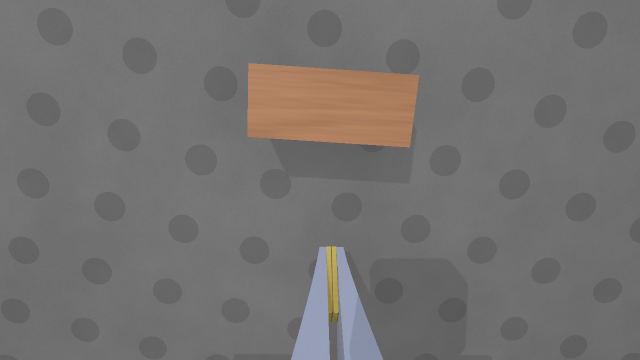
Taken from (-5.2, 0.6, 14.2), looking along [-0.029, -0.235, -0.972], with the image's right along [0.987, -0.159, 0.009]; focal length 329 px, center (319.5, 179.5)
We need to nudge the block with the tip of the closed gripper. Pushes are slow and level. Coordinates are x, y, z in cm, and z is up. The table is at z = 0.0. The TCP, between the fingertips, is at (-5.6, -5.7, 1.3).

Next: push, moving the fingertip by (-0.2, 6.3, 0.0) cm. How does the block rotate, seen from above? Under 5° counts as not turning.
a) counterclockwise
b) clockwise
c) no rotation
b
